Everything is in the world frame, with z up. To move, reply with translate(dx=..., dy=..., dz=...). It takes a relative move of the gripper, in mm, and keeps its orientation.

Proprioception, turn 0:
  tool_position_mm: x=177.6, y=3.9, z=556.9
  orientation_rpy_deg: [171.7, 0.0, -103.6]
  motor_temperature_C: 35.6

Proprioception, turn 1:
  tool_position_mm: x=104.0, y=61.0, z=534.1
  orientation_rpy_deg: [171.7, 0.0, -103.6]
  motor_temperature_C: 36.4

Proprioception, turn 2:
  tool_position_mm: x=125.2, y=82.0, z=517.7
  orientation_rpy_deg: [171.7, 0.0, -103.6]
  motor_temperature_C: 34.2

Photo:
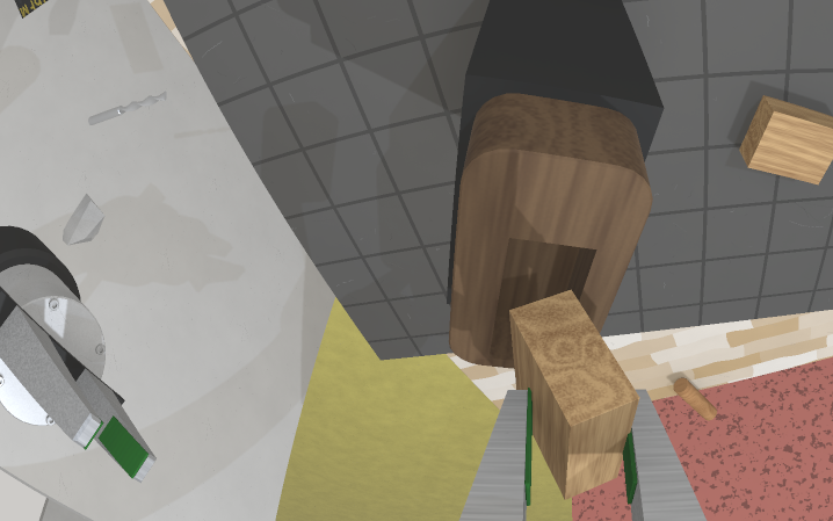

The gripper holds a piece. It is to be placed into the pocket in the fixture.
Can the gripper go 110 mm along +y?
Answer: translate(dx=0.0, dy=110.0, dz=0.0)
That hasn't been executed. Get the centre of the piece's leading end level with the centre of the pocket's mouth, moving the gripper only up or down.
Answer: translate(dx=0.0, dy=0.0, dz=-5.1)
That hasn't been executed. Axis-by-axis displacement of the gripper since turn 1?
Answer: x=21.2, y=21.0, z=-16.4
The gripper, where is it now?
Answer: x=125.2, y=82.0, z=517.7
